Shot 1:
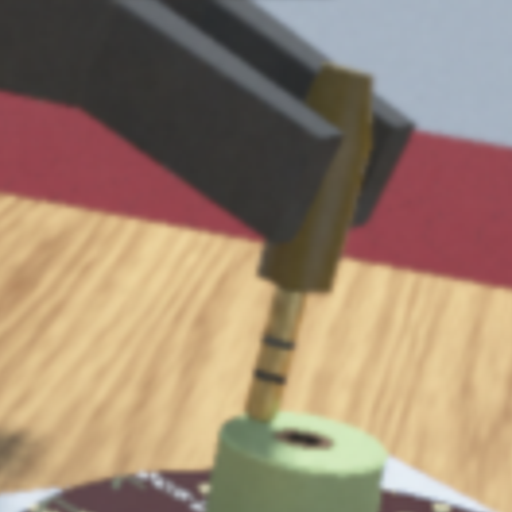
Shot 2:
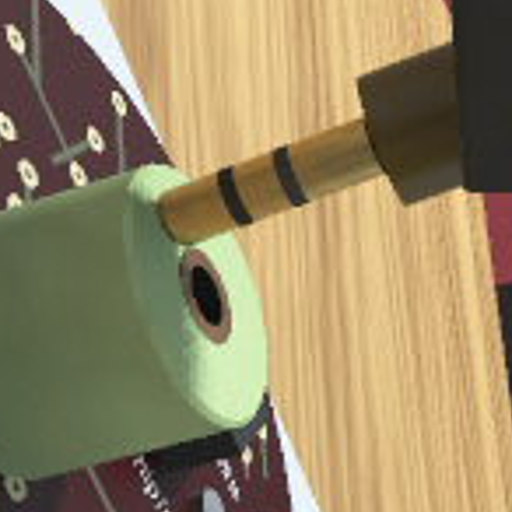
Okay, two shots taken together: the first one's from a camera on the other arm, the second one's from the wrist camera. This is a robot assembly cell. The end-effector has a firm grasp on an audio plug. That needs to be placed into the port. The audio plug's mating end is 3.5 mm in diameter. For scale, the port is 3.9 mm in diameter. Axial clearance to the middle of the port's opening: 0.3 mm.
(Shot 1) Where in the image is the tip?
(258, 419)
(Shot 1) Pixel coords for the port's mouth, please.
(303, 439)
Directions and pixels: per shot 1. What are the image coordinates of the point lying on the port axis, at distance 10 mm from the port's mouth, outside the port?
(321, 343)
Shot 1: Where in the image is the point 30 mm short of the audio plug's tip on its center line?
(334, 124)
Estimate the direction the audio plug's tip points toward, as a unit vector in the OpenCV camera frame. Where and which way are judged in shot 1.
[-0.23, 0.93, 0.27]
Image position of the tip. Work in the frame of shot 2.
(166, 222)
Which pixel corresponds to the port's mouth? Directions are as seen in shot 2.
(206, 296)
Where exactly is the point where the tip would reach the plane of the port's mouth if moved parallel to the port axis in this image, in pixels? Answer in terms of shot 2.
(161, 224)
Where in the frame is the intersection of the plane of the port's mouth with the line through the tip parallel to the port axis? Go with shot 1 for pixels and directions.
(258, 422)
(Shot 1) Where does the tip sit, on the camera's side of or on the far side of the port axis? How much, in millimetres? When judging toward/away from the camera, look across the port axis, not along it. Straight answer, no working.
Far side, 2.7 mm
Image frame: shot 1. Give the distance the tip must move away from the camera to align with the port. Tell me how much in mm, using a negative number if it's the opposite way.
-2.7
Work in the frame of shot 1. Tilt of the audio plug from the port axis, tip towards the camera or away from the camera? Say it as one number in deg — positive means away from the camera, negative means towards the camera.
-7.2
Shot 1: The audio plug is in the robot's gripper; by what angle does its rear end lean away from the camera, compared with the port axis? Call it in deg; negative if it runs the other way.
7.2
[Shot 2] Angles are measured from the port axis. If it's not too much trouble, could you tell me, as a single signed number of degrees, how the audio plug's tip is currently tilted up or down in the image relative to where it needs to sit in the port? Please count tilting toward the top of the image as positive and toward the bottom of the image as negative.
-3.7°
